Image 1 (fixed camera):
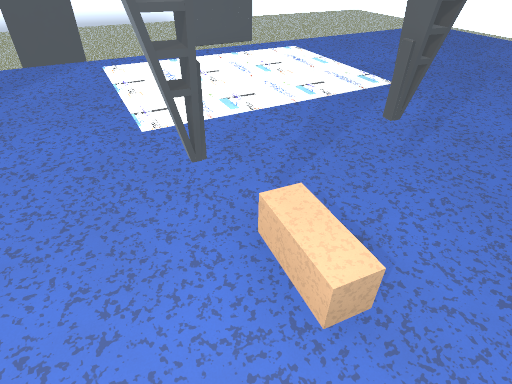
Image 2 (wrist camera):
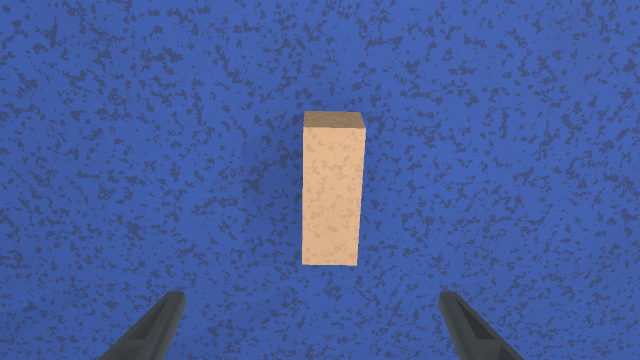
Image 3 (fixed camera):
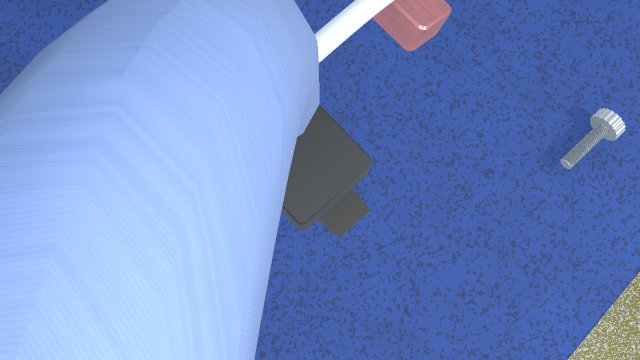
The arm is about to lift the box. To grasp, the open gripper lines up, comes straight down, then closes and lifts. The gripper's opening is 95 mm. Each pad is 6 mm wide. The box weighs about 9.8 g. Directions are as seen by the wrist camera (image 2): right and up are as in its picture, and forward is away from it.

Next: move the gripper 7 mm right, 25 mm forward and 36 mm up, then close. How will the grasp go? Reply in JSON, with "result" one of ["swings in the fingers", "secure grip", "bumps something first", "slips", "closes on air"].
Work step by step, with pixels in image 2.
Open fingertips: (218, 199) and (438, 200)
Their height above the table: 19 mm
Way in: clear.
The fingers overlap it by 6 mm from their tips.
Width at the pads: 23 mm
Once gripped, the pads press on it head-on.
Weight: about 9.8 g
Center of mass: (330, 188), 3 mm horizontally from the middle of where it's gripped
The pads can hold that.
Answer: {"result": "secure grip"}
